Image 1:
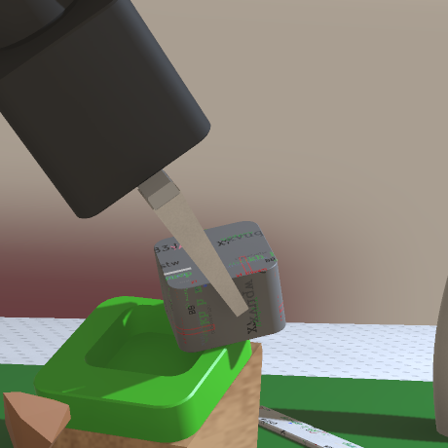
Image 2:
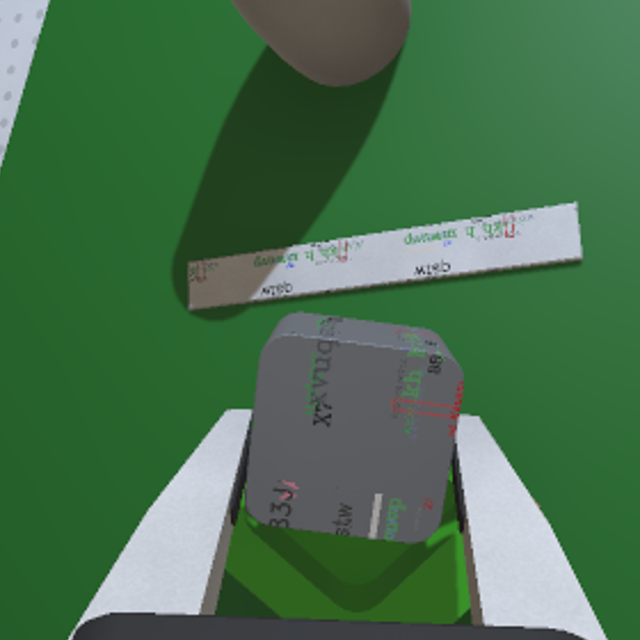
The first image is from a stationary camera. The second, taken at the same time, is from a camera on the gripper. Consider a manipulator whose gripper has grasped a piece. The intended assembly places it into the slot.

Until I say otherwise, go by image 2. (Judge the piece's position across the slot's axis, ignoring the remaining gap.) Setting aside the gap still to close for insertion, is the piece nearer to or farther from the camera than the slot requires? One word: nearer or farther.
nearer
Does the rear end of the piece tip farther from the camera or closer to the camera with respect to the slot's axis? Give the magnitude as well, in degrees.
0 degrees
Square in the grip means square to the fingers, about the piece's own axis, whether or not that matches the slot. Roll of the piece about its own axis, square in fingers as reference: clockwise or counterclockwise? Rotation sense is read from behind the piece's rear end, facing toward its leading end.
Clockwise
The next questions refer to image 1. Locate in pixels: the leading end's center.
(224, 316)
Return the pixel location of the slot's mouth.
(155, 339)
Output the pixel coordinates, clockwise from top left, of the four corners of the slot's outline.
(130, 302), (232, 314), (183, 378), (76, 364)
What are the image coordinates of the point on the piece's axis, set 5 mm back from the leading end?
(222, 305)
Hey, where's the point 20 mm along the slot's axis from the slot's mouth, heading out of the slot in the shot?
(147, 296)
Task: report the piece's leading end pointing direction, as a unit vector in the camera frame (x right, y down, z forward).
[0.14, 0.88, 0.45]
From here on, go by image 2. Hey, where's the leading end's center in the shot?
(351, 403)
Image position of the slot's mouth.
(355, 511)
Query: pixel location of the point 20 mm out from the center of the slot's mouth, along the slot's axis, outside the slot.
(356, 547)
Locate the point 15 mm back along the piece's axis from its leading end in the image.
(352, 421)
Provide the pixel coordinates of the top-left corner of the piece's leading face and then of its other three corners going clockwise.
(276, 308), (449, 331), (423, 493), (258, 472)
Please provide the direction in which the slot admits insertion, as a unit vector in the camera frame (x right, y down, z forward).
[0.01, -0.20, 0.98]
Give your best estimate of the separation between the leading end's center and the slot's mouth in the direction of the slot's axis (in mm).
0
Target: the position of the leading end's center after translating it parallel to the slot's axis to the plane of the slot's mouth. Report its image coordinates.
(351, 403)
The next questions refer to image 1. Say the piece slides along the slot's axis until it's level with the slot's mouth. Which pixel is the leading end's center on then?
(224, 316)
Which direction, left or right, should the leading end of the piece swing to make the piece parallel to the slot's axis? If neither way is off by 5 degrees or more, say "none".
none
